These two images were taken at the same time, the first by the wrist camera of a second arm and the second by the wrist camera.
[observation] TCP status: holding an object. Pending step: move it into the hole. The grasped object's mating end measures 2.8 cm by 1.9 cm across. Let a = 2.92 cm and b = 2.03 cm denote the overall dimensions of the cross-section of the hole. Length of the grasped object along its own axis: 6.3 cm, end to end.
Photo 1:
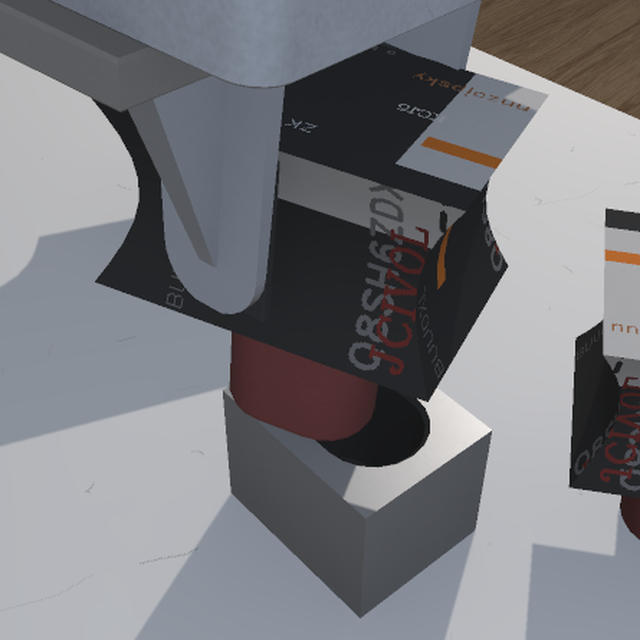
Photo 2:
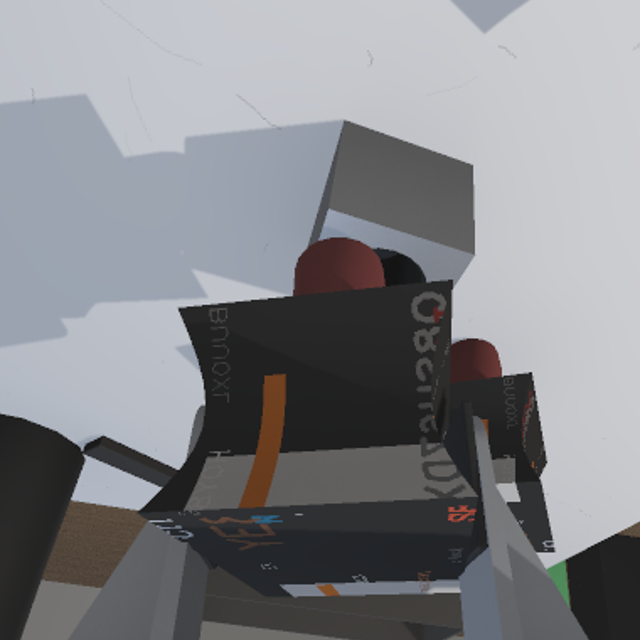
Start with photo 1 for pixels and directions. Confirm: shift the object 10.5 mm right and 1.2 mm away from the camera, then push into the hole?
No. Tilt the object's tail end 4° left and 4° towards the camera, pivoting on its leading end. Turn it 25° clockwise, as seen from its tail end. Then make that move, and slide it straight in.

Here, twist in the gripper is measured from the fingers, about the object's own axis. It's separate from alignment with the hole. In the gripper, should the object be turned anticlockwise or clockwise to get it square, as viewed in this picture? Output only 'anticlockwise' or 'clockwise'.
clockwise
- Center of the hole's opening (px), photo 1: [356, 410]
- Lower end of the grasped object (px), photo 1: [301, 399]
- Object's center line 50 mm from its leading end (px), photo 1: [324, 164]
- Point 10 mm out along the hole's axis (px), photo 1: [358, 372]
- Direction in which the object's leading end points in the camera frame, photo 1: [-0.15, 0.77, 0.62]
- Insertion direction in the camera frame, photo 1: [-0.08, 0.73, 0.68]
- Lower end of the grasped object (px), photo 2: [342, 283]
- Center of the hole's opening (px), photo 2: [372, 298]
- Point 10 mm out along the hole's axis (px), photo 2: [368, 330]
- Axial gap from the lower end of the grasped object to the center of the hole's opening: 3.9 mm
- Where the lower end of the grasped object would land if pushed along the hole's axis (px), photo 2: [344, 270]
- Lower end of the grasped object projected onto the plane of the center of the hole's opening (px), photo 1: [301, 414]

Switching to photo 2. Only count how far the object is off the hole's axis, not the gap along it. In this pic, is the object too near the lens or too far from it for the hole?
Too near
